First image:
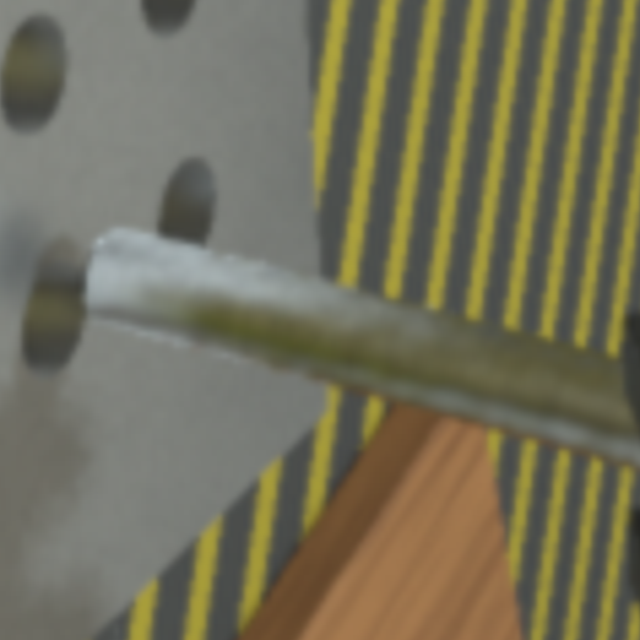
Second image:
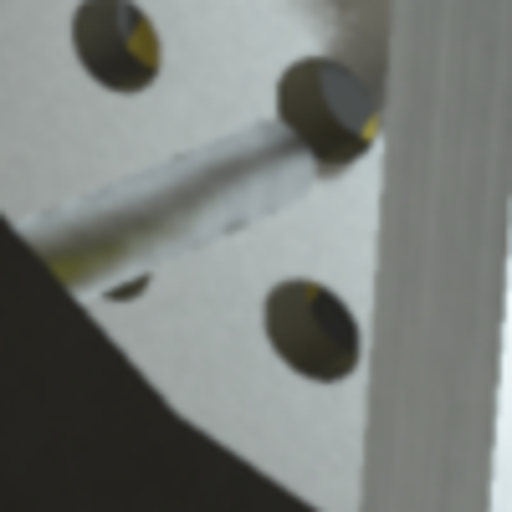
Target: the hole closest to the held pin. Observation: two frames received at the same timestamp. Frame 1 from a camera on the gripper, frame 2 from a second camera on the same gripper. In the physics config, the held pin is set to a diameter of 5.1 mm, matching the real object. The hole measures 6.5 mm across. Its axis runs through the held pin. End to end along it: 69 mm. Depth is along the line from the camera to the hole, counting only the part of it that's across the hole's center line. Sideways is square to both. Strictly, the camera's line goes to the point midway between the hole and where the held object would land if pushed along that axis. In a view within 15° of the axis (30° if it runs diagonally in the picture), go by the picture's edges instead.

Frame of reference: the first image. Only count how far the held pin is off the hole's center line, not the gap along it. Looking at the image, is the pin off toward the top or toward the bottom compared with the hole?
It's off toward the top of the image.

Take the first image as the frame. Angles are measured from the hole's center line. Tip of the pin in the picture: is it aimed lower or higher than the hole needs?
higher
